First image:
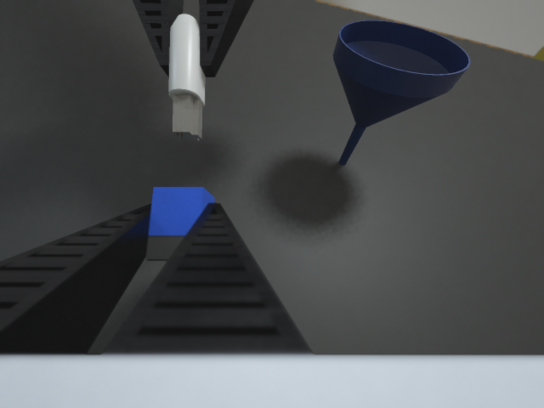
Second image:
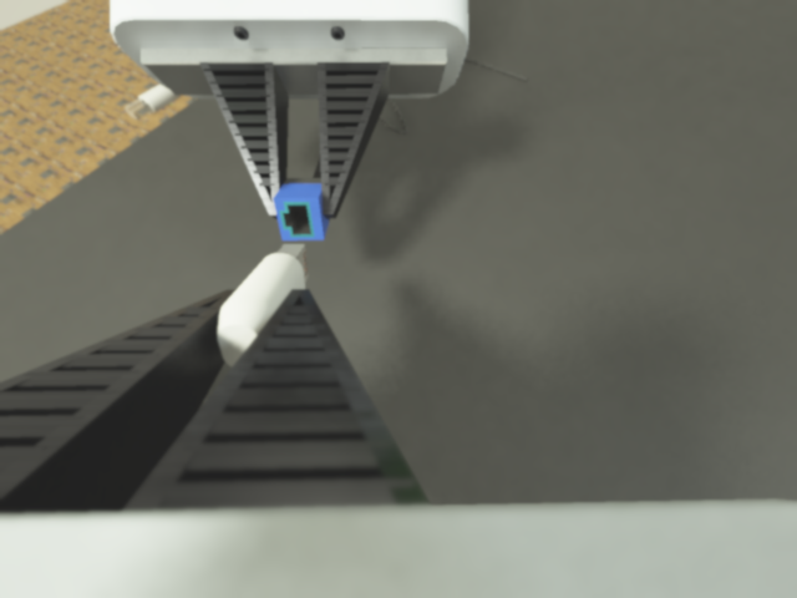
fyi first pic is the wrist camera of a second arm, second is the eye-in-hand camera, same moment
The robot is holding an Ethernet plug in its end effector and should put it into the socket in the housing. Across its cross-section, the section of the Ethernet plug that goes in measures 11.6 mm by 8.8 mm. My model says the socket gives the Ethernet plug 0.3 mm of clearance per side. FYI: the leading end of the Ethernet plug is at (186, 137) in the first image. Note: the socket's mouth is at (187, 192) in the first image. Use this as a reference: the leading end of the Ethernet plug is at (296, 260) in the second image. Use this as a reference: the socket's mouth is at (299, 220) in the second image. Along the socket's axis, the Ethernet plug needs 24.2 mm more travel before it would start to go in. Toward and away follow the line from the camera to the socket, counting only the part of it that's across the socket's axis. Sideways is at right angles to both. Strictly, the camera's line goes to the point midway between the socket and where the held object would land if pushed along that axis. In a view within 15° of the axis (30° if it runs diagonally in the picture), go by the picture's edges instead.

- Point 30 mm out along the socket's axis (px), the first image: (192, 119)
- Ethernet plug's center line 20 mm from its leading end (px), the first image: (187, 89)
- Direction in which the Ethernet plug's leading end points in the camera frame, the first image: [-0.01, 1.00, -0.04]
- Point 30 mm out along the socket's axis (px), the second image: (280, 260)
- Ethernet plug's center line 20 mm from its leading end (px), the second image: (279, 287)
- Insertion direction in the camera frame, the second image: [-0.03, -0.60, 0.80]
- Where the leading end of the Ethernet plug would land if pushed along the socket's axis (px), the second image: (309, 228)
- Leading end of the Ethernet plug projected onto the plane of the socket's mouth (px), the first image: (182, 195)
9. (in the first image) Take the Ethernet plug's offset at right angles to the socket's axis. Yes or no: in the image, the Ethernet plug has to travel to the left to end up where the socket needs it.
No
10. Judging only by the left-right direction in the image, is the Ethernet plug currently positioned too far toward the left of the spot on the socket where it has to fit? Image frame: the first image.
Yes
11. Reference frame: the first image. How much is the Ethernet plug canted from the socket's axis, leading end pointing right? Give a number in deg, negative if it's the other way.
+3
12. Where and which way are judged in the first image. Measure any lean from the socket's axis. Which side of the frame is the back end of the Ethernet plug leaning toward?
Left
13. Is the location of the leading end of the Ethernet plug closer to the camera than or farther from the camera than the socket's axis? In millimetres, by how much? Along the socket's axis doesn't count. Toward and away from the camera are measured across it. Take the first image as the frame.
4.5 mm farther
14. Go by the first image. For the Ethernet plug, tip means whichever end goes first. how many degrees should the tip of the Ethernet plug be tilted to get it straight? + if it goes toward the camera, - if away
+9°
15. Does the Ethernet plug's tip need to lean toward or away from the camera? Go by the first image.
It needs to lean toward the camera.
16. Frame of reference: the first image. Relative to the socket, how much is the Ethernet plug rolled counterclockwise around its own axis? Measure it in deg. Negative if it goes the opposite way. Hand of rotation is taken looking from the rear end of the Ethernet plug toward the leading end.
-1
